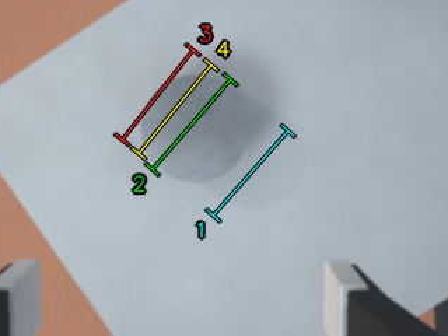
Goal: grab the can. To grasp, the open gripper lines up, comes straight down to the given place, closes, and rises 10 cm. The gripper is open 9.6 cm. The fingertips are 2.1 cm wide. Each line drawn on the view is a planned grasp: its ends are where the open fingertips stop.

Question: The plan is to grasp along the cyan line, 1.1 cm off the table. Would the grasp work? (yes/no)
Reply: no
